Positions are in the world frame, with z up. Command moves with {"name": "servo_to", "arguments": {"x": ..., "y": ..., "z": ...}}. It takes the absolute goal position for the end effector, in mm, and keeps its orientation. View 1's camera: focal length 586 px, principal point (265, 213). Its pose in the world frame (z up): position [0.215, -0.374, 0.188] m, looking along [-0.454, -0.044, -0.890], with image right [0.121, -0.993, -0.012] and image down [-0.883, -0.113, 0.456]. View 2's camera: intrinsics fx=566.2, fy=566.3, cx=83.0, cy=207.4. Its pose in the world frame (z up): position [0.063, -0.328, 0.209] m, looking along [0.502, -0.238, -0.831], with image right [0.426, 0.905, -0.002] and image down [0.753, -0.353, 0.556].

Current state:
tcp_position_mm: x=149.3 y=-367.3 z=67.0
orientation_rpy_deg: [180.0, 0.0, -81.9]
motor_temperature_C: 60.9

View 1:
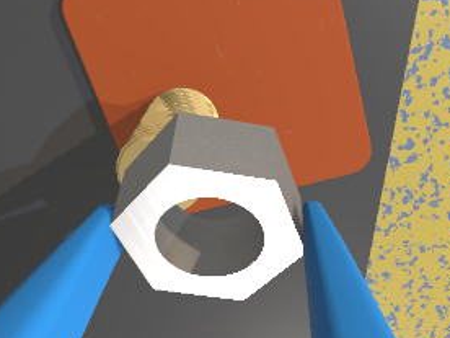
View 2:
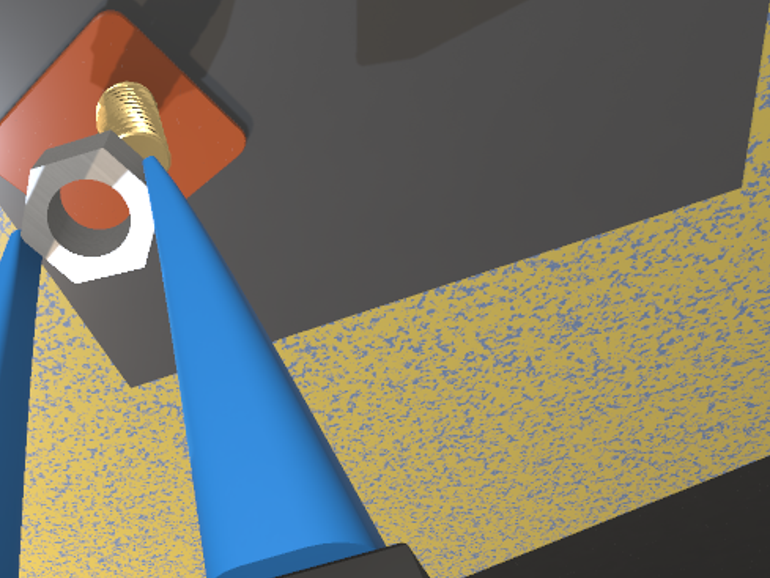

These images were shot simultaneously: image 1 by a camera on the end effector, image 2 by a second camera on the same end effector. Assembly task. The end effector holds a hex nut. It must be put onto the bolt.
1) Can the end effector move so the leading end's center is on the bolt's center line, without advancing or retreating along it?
{"name": "servo_to", "arguments": {"x": 147.3, "y": -353.0, "z": 67.0}}
